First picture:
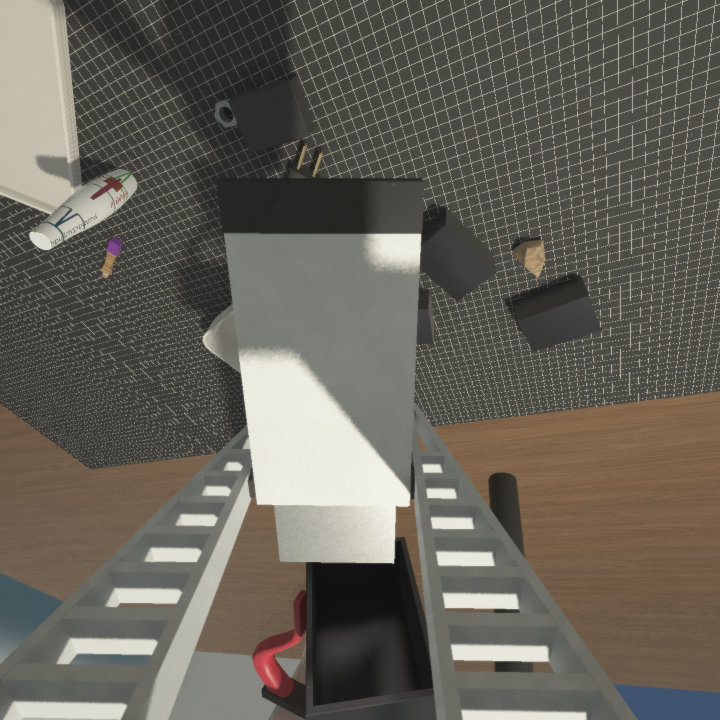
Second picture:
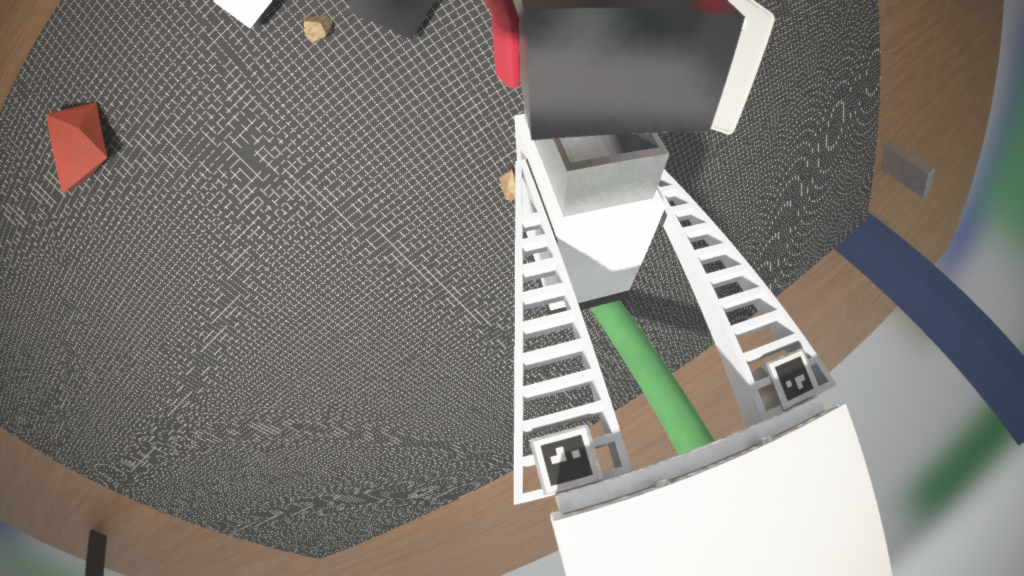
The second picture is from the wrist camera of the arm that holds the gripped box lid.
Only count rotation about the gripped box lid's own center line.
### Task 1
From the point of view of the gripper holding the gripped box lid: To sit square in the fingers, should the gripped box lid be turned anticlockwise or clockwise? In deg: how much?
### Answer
30 degrees anticlockwise
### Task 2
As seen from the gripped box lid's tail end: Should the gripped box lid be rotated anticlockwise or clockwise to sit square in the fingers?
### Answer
Anticlockwise
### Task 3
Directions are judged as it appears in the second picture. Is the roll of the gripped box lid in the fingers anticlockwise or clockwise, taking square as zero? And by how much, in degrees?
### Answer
30 degrees clockwise
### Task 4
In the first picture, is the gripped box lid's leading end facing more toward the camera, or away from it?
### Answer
Toward
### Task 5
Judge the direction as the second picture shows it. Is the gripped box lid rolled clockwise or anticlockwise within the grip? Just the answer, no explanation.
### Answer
Clockwise
